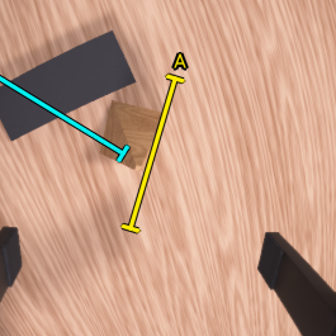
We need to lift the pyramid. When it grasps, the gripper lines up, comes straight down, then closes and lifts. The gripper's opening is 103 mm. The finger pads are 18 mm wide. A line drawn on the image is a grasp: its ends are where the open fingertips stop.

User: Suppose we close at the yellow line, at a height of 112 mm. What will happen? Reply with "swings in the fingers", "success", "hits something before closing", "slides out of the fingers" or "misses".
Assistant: success
